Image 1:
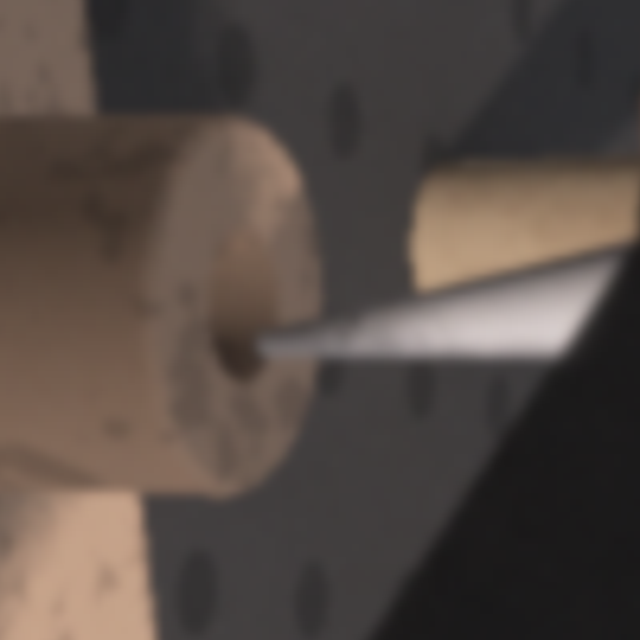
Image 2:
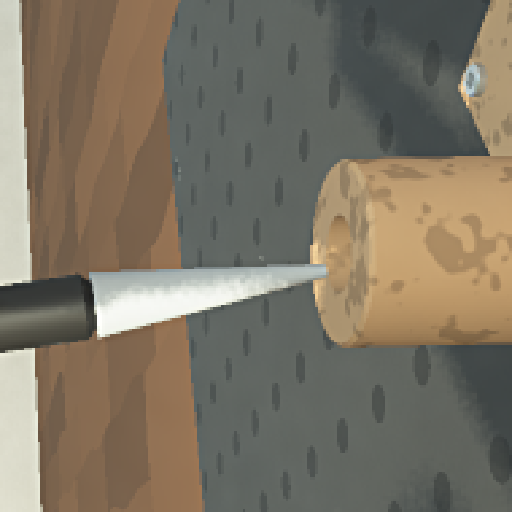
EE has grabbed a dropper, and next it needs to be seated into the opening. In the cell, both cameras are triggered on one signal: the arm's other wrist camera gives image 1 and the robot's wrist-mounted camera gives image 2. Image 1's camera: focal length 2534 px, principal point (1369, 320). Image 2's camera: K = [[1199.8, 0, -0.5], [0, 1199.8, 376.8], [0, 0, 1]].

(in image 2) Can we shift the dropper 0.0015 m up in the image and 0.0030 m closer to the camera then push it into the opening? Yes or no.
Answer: No. That move goes the wrong way. Swing the dropper's rear end 7° up in the image and 4° closer to the camera, pivoting on its tip. Move the dropper 0.0015 m up in the image and 0.0030 m farther from the camera. Then guide it straight in.
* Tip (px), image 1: (264, 343)
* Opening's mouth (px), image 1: (244, 305)
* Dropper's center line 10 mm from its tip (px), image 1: (470, 317)
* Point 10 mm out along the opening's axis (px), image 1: (452, 307)
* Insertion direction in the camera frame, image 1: [-1.00, -0.01, 0.01]
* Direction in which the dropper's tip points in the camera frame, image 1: [-0.99, 0.12, 0.08]
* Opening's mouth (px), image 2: (338, 254)
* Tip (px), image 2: (325, 270)
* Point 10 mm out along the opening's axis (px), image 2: (236, 256)
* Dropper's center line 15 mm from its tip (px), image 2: (166, 294)
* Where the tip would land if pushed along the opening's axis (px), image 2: (349, 270)
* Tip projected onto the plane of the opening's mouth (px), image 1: (216, 342)
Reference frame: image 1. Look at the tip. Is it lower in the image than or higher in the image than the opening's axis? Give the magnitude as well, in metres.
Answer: 0.0018 m lower
